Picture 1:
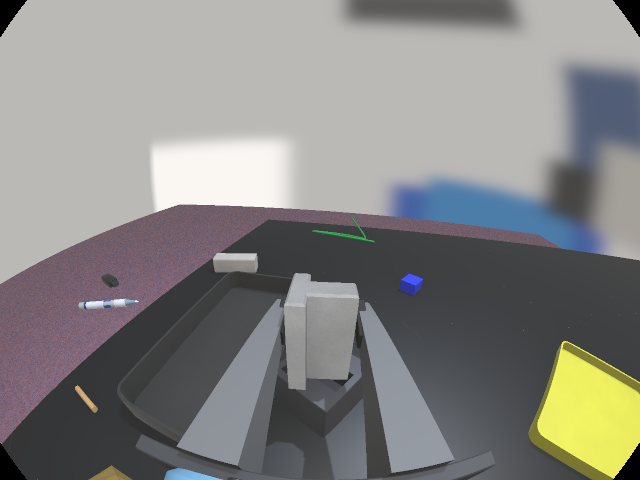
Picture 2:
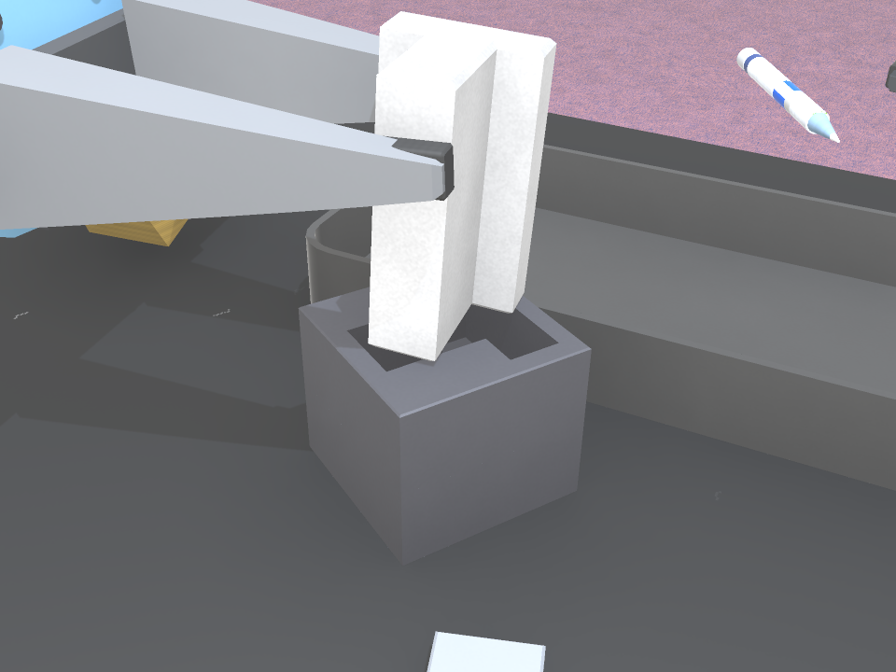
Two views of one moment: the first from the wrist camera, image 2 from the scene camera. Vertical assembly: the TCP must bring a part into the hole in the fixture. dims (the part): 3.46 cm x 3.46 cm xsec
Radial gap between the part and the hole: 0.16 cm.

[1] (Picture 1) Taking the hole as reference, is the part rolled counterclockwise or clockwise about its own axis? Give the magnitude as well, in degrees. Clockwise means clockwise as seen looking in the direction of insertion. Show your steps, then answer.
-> Across its leading end, its midline runs from (294, 369) to (344, 372)
Matched to the hole, that would run from (301, 359) to (339, 383)
So it's rolled about 39° counterclockwise
Answer: counterclockwise, 39°
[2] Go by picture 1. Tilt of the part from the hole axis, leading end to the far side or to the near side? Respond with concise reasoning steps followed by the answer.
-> If it were straight, the part would be seen about 38° from end-on
It's seen about 42° from end-on
Its upper end leans 42 - 38 = 4° to the far side, so its leading end points to the near side
Answer: near side
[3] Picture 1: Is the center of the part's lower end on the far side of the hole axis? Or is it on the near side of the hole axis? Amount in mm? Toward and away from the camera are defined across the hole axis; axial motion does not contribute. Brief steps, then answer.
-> Picture 1: leading end at (319, 371), hole at (321, 368)
Picture 2: leading end at (429, 316), hole at (440, 326)
Let g be the gap along the axis, d the offset away from picture 1's camera, and s the offset to the right in picture 1
s ≈ -1.5 mm
In picture 1 it looks -1.9 mm out along the axis: 0.63 g + 0.78 d + 0.01 s = -1.9
In picture 2 it looks 2.3 mm out along the axis: 0.84 g - 0.18 d - 0.51 s = 2.3
Solving: g = 1.1 mm, d = -3.3 mm
Answer: near side, 3.3 mm
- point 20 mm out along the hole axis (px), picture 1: (323, 348)
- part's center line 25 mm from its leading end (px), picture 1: (320, 343)
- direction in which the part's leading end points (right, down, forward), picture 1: [-0.04, 0.96, 0.28]
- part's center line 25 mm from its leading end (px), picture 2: (436, 218)
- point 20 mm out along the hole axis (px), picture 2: (441, 248)
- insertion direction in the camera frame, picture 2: [-0.01, 0.84, 0.55]
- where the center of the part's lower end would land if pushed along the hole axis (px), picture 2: (429, 320)
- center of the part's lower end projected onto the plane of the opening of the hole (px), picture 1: (319, 372)
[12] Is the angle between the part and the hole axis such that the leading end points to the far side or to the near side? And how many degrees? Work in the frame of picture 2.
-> far side, 1°
